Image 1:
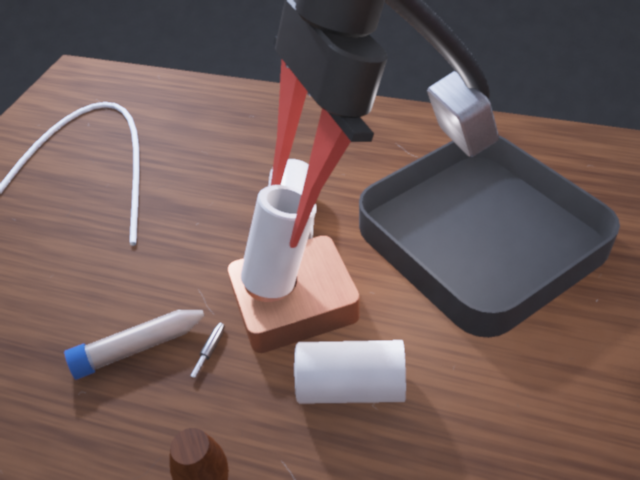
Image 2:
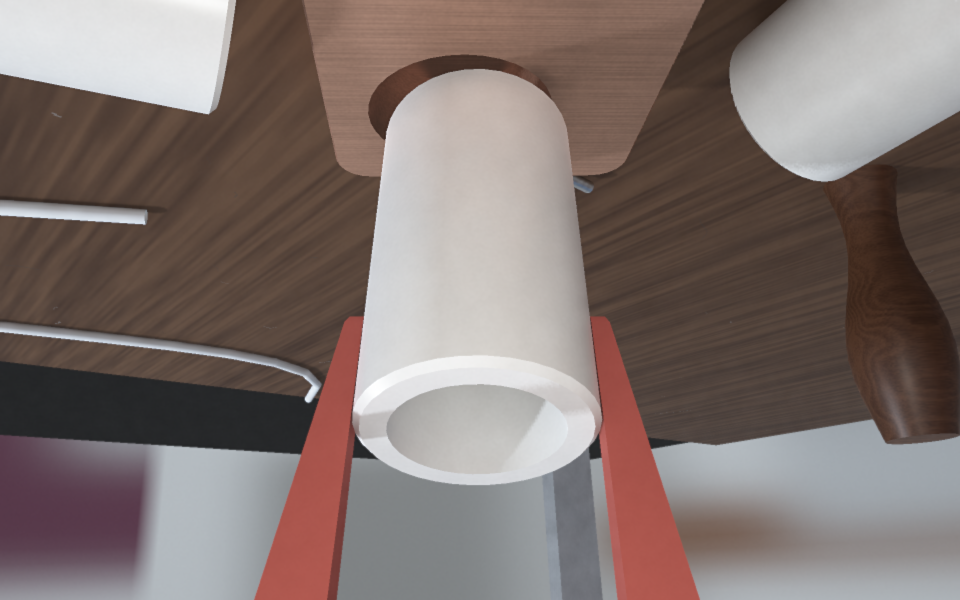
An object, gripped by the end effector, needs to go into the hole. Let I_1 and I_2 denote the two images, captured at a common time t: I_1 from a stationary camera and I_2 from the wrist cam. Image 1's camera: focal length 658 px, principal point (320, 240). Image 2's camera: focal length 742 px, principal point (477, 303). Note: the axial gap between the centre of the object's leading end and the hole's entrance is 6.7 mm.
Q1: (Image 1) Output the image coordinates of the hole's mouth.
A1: (270, 280)

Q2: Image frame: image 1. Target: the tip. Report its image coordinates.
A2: (267, 279)

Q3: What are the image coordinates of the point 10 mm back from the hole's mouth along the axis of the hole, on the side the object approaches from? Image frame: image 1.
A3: (269, 271)

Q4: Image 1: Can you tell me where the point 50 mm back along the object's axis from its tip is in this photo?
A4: (281, 223)

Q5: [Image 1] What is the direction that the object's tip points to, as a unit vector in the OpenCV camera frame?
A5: [-0.24, 0.77, 0.59]

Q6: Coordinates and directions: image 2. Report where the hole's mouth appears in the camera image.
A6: (460, 114)

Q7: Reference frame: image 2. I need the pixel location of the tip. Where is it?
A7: (477, 148)

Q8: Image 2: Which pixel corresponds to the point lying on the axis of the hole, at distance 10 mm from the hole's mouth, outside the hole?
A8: (462, 155)

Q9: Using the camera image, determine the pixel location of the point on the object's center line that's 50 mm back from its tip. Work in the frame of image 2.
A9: (477, 336)

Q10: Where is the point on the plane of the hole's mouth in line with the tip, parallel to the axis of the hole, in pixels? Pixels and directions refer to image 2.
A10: (475, 121)

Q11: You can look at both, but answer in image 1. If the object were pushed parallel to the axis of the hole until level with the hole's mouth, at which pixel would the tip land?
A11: (268, 285)

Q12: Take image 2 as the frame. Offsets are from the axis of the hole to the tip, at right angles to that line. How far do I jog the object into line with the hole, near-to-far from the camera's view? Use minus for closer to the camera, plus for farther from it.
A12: -3 mm

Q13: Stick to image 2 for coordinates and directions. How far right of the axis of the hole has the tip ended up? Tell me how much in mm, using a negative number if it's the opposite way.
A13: +3

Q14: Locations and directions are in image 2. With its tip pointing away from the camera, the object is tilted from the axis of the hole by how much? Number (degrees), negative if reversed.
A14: +20

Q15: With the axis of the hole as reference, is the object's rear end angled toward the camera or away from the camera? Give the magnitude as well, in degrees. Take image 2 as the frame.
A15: Toward, 20°

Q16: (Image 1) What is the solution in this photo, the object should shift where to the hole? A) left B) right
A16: B

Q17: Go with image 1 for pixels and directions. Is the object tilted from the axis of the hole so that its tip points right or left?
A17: Left

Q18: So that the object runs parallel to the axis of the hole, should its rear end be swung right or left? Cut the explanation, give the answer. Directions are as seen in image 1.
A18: Left
